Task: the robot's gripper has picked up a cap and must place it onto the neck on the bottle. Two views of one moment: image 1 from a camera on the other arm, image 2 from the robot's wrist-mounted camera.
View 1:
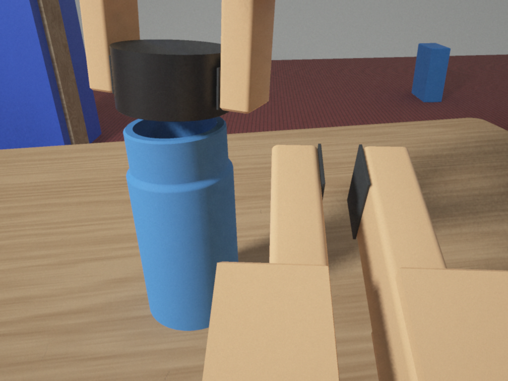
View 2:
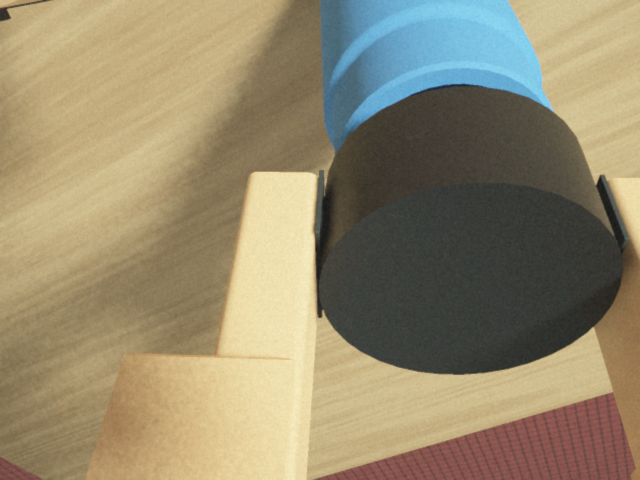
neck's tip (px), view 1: x=175, y=124
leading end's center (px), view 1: x=174, y=105
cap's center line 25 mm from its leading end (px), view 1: x=172, y=46
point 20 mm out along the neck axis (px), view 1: x=170, y=79
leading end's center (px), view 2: x=452, y=195
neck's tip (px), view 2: x=446, y=165
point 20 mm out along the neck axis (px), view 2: x=463, y=231
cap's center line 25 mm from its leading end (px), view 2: x=465, y=293
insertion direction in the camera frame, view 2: [-0.01, -0.68, 0.73]
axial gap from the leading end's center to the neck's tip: 0.81 cm
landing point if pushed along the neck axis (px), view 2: x=445, y=170
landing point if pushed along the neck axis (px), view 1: x=176, y=123
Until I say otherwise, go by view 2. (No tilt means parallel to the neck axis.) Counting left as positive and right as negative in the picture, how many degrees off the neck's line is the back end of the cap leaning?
4.3°
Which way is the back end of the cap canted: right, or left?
It's canted left.
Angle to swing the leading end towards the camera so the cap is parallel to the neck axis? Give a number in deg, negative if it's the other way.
-1.4
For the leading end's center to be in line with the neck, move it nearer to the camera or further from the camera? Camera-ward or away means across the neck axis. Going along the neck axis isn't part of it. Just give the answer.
nearer
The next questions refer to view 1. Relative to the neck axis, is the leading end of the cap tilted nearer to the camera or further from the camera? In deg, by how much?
nearer, 0.2°
